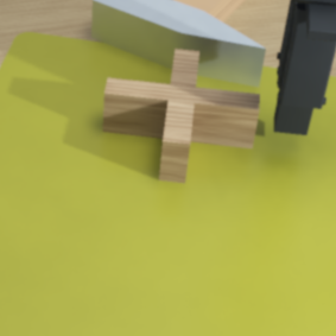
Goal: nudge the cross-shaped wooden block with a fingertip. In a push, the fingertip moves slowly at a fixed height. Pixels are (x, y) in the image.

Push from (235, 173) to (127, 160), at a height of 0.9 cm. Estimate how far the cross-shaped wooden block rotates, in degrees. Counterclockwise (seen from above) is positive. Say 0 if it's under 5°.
-44
